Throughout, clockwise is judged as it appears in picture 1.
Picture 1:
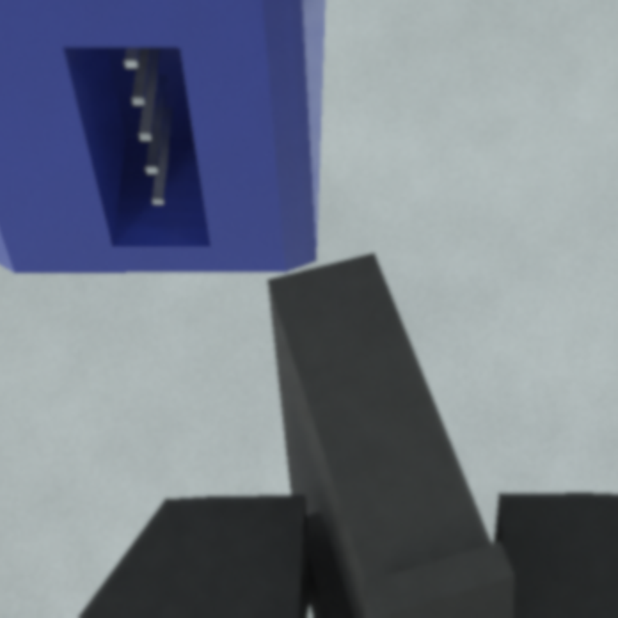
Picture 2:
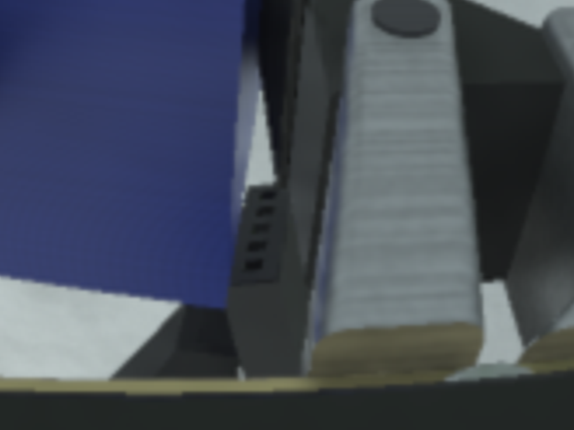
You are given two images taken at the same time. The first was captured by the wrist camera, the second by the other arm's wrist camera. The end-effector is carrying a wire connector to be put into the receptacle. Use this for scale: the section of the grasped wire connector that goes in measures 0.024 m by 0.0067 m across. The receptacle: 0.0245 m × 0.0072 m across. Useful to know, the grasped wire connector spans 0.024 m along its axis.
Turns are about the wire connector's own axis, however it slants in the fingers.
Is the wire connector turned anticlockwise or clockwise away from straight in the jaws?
Anticlockwise
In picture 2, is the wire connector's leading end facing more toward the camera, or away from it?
Toward
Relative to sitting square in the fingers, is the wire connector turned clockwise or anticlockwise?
Anticlockwise
